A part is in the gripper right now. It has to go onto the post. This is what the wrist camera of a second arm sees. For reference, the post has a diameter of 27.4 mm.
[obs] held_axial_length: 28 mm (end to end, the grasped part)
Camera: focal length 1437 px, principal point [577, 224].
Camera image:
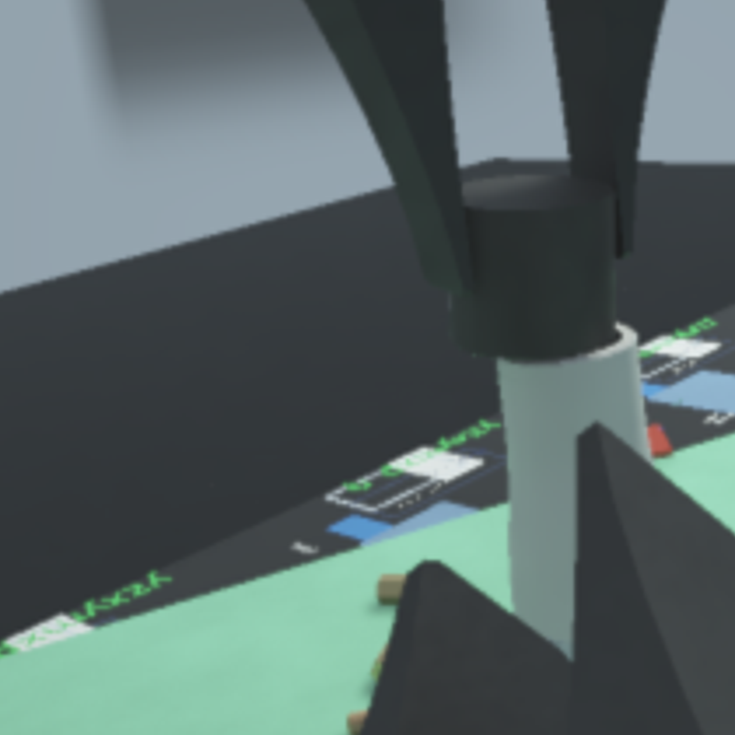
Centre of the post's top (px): [565, 341]
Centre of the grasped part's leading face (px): [533, 334]
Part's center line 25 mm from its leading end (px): [529, 208]
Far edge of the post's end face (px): [562, 323]
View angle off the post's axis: 74 deg
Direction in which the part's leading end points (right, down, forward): [0.03, 0.97, 0.23]
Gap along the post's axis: 2 mm
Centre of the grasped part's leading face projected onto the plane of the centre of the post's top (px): [534, 342]
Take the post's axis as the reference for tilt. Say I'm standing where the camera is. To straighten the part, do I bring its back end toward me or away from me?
Away
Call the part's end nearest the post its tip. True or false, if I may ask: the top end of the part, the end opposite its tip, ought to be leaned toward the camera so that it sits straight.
False
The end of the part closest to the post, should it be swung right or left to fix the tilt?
It should be swung right.
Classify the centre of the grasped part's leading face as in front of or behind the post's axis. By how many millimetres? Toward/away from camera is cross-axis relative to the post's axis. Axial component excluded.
Can't tell exactly from this view: probably between 2 mm in front and 9 mm behind. I'd look again from closer, or from another side.
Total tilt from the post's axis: 5 deg
